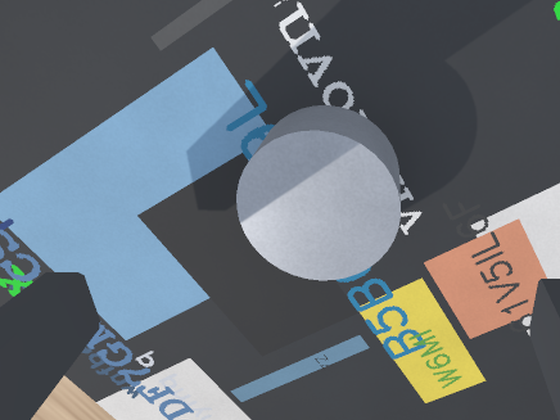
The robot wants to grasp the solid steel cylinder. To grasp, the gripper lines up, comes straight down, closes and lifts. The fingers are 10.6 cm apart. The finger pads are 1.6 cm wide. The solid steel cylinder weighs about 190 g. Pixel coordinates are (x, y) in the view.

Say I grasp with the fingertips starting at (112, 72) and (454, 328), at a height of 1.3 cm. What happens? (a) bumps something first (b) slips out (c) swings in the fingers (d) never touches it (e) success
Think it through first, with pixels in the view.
Way in: clear.
The fingers overlap it by 0.8 cm from their tips.
Width at the pads: 3.7 cm
Once gripped, the pads press on it head-on.
Weight: about 190 g
Center of mass: (323, 193), 0.7 cm horizontally from the middle of where it's gripped
The pads can hold that.
Answer: e
